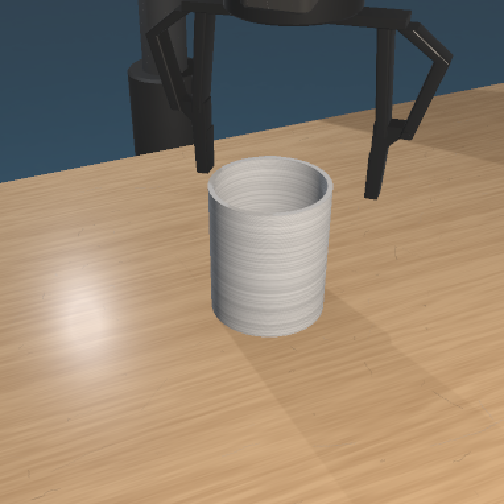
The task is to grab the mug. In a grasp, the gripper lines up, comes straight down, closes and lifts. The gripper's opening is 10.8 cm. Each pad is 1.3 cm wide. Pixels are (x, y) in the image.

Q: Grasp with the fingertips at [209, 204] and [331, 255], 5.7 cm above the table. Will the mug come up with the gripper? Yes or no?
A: Yes
